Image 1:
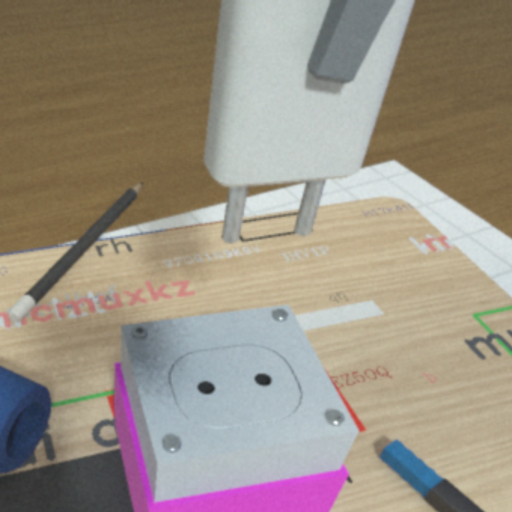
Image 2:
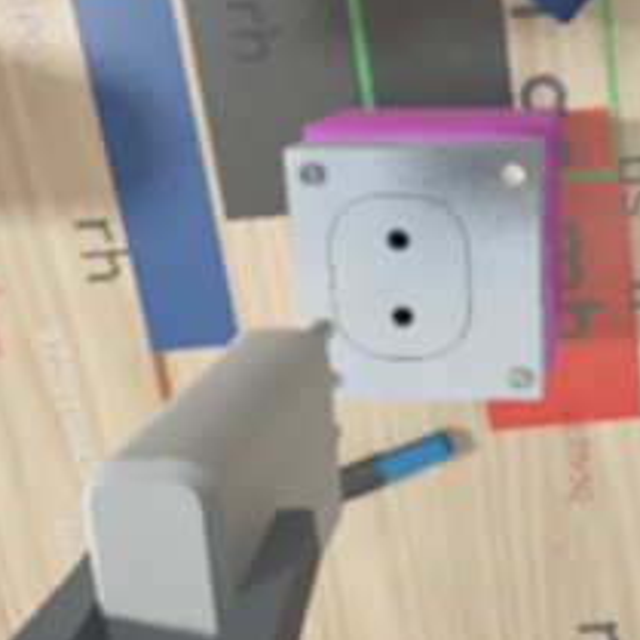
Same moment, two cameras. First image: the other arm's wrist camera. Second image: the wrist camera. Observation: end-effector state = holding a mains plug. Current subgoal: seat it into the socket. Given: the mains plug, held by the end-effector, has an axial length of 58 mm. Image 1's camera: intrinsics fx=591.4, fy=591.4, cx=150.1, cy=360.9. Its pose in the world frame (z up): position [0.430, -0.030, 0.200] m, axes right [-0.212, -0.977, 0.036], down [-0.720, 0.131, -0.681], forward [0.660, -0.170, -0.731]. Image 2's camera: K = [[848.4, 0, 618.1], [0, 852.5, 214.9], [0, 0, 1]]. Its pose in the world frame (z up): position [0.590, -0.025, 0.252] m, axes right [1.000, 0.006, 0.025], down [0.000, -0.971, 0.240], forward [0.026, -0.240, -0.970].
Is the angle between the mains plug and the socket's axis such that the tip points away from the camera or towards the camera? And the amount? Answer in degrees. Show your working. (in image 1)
Tip at (266, 235)
50 mm back along its center line: (314, 11)
If it were straight, that would be at (314, 11)
The difference has a component of 0.0 px away from the camera
At about 1.69 px/mm, that's 0.0 / 1.69 = 0.0 mm
Its rear end leans asin(0.0 / 50) = 0° that way
Answer: 0 degrees
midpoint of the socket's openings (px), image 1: (234, 383)
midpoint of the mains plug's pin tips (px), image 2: (327, 380)
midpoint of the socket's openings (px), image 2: (400, 278)
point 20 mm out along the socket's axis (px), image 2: (379, 308)
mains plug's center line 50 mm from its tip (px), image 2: (194, 566)
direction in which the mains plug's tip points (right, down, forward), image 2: [-0.02, -0.24, 0.97]
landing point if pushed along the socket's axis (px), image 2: (400, 278)
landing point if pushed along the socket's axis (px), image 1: (234, 383)
